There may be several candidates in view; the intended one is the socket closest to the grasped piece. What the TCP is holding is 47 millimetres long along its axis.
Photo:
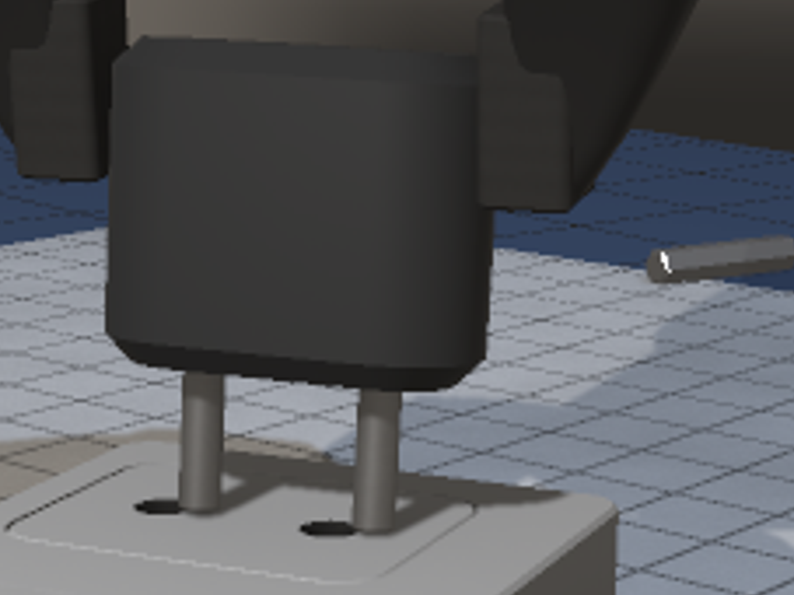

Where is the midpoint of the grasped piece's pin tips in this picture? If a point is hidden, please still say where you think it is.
(285, 520)
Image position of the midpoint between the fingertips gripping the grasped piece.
(300, 183)
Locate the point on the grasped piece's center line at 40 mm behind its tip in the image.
(303, 122)
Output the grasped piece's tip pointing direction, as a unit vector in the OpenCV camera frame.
[-0.05, 0.98, 0.21]
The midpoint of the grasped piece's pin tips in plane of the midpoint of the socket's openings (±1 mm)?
Yes
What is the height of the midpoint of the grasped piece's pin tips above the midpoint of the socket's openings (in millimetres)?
0 mm
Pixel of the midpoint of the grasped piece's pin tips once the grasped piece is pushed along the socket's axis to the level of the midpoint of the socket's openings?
(285, 524)
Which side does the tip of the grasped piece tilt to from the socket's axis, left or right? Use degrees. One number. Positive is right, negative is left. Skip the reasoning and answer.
-2.5
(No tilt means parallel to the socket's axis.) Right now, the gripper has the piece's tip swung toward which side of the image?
Left
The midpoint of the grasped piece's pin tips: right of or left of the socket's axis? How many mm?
Right, 4 mm
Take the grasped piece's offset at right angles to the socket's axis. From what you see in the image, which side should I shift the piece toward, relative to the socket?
The left
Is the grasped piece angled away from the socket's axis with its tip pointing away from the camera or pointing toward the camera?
Toward
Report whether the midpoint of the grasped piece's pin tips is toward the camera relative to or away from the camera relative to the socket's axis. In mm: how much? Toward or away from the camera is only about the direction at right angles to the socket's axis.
Toward, 2 mm
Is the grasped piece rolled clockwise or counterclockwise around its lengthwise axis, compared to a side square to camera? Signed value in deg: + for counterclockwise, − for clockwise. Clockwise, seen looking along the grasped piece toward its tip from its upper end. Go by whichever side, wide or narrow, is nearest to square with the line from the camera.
-20.8
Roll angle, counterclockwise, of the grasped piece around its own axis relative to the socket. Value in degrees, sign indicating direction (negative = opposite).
4.0
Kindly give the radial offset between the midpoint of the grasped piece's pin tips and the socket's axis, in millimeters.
5 mm
